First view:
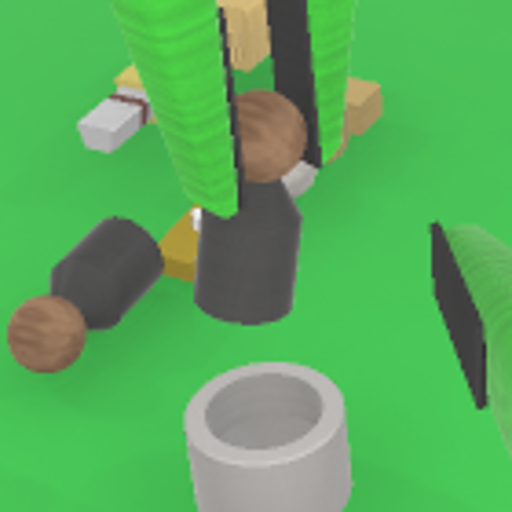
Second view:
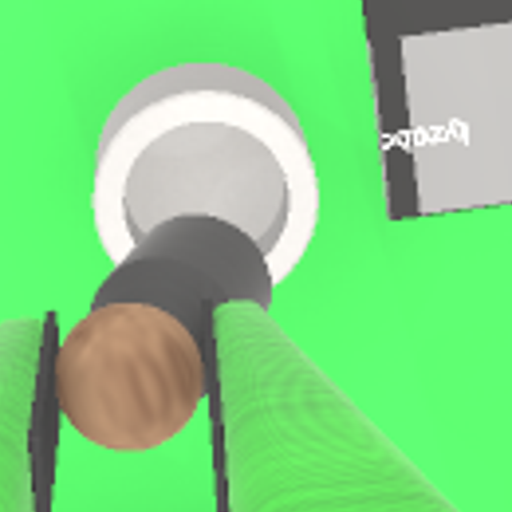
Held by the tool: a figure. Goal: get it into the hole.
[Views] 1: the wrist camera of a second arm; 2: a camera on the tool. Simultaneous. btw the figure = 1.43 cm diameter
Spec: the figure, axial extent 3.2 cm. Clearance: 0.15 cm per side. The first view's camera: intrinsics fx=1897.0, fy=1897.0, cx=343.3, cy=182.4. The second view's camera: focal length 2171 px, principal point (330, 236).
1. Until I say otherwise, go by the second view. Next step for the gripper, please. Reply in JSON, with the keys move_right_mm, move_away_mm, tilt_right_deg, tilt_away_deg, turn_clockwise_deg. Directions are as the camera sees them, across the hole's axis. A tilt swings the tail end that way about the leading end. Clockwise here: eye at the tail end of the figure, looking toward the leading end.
{"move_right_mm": 1.2, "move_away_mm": -3.4, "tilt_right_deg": 15, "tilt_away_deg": 0, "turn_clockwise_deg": 0}
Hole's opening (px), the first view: (264, 410)
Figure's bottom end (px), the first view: (242, 304)
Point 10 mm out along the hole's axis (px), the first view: (257, 356)
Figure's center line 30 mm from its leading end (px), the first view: (263, 106)
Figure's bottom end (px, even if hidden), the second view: (201, 282)
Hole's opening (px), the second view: (206, 202)
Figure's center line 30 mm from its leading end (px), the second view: (114, 395)
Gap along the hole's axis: 0.0169 m
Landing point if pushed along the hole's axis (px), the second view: (197, 234)
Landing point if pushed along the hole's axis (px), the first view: (254, 396)
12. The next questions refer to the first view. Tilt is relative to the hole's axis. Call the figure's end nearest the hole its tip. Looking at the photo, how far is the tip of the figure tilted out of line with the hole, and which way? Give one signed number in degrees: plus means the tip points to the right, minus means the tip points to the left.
-12°
